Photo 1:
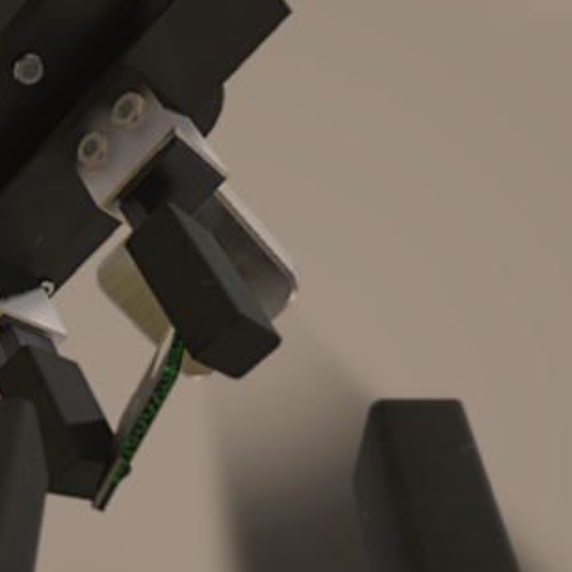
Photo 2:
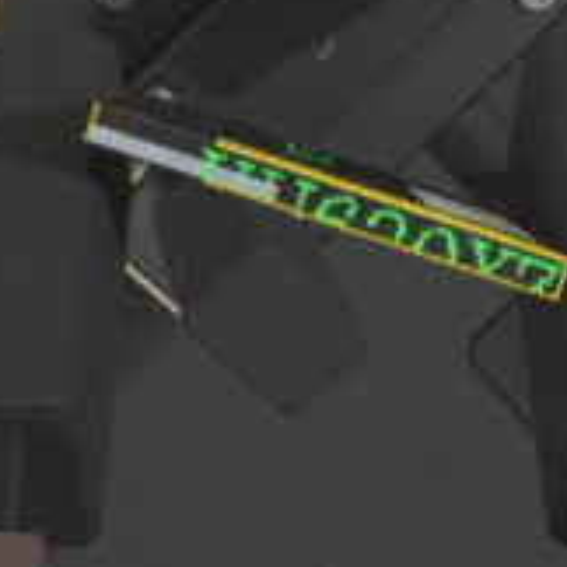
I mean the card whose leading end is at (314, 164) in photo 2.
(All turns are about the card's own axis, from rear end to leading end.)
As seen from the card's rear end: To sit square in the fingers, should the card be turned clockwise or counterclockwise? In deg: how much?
Counterclockwise, 18.6 degrees

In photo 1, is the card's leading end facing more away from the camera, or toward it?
Toward
